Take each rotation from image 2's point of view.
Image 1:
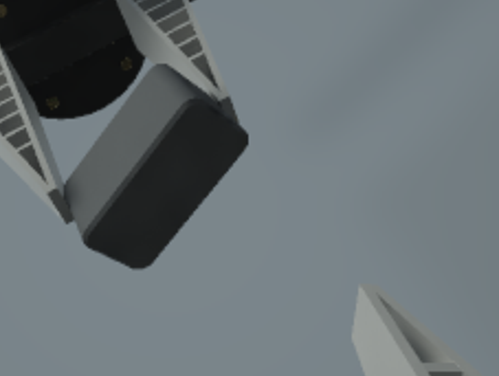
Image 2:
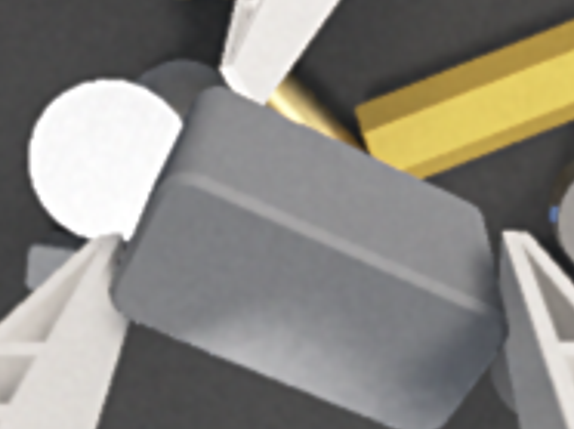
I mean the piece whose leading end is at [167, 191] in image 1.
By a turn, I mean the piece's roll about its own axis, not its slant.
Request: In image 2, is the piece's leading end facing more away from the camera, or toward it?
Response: Away

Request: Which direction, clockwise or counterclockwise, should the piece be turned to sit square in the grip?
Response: Counterclockwise

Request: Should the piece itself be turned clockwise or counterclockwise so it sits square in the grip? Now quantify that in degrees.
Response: Counterclockwise, 28°
